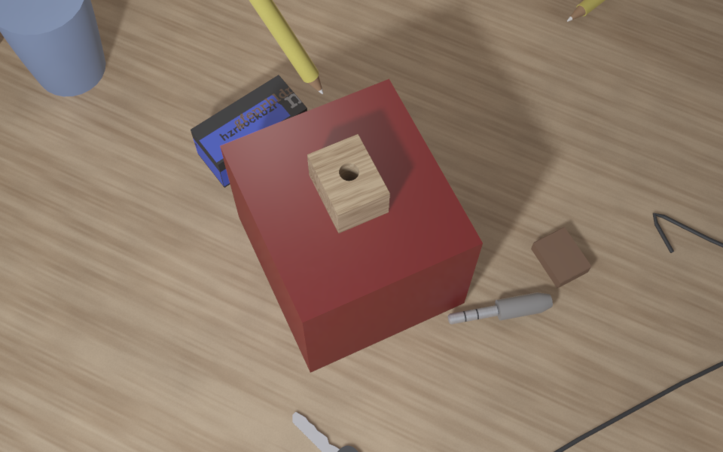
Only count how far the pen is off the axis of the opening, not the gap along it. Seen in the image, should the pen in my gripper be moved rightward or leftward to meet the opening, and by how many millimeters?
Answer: Rightward, 12 mm
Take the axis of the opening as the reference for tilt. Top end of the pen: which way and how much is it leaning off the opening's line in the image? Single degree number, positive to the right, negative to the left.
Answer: -23°
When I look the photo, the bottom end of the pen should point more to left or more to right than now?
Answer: left
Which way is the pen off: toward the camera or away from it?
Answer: Away from the camera, 42 mm.
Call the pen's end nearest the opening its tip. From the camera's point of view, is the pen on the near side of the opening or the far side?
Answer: The far side.
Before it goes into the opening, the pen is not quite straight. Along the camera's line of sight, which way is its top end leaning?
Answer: Away from the camera
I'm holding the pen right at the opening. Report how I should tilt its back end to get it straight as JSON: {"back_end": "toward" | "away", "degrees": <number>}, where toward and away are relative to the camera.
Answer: {"back_end": "toward", "degrees": 12}
